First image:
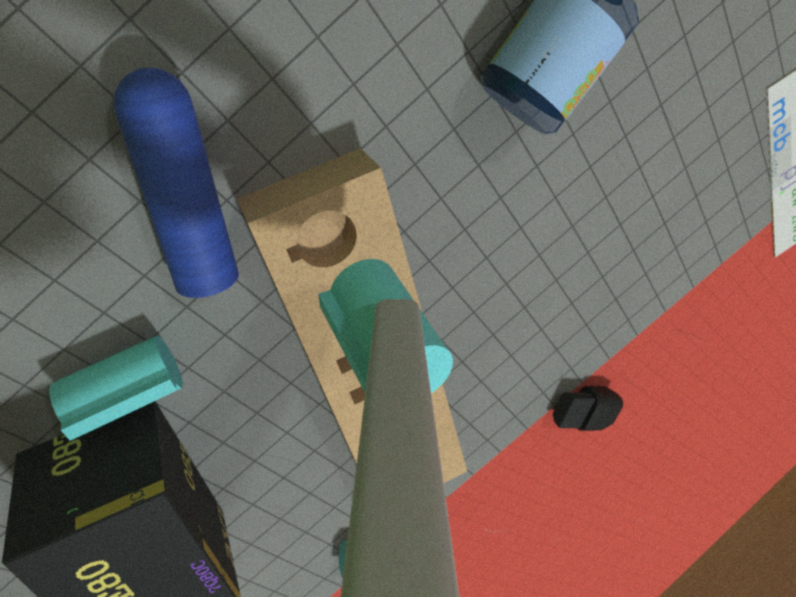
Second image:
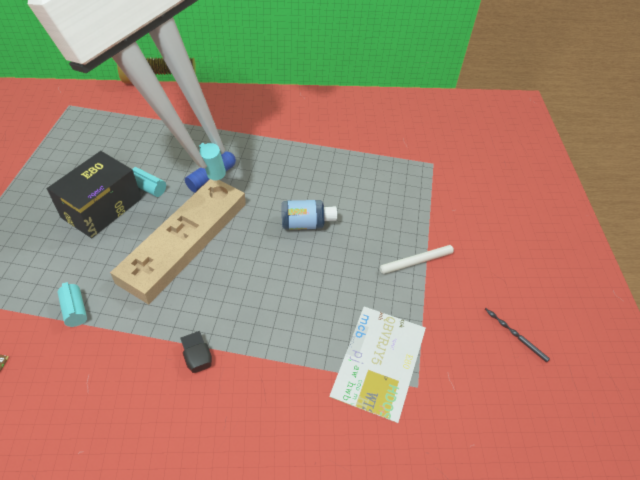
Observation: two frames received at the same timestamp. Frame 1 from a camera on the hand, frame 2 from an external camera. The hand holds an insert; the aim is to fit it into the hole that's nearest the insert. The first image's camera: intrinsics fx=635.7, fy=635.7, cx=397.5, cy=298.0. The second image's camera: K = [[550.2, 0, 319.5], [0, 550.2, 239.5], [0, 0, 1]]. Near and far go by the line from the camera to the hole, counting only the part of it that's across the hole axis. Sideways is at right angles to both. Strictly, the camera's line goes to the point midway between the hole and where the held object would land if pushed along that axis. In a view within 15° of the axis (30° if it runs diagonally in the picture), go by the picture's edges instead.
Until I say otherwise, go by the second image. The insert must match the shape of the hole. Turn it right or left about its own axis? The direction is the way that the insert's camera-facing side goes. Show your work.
Across its tip, its midline runs from (209, 178) to (223, 167)
Matched to the hole, that would run from (210, 179) to (221, 166)
So it's rolled about 11° left
Answer: right
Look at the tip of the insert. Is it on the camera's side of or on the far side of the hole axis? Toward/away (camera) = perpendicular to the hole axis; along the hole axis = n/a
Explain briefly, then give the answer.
The second image: tip at (216, 172), hole at (218, 192)
The first image: tip at (362, 287), hole at (327, 239)
Let g be the gap along the axis, d the offset away from the second image's camera, and s the offset to the right in the second image
s ≈ 0.4 mm
In the second image it looks 18.1 mm out along the axis: 0.69 g + 0.72 d = 18.1
In the first image it looks 14.2 mm out along the axis: 0.51 g - 0.73 d - 0.45 s = 14.2
Solving: g = 27.1 mm, d = -0.8 mm
Answer: camera's side
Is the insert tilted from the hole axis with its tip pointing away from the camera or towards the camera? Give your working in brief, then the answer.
If it were straight, the insert would be seen about 46° from end-on
It's seen about 39° from end-on
Its rear end leans 46 - 39 = 7° towards the camera, so its tip points away from the camera
Answer: away
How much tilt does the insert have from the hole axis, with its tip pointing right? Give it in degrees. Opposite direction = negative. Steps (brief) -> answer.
Tip at (216, 172)
30 mm back along its center line: (209, 151)
If it were straight, that would be at (213, 147)
The difference has a component of 3.9 px left
At about 1.18 px/mm, that's 3.9 / 1.18 = 3.3 mm
Its rear end leans asin(3.3 / 30) = 6° that way, so its tip points right
Answer: 6
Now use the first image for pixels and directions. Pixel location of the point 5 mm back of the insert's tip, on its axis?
(370, 300)
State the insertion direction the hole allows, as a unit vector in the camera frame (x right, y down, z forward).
[-0.38, -0.50, 0.78]
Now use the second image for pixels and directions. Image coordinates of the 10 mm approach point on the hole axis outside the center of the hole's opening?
(217, 185)
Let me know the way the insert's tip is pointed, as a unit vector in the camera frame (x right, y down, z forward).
[0.03, 0.51, 0.86]
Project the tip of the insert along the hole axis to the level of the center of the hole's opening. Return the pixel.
(219, 193)
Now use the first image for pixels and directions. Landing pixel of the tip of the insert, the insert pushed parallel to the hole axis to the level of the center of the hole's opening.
(330, 239)
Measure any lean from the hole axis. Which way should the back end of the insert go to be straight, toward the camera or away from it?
Toward the camera, by 9°.
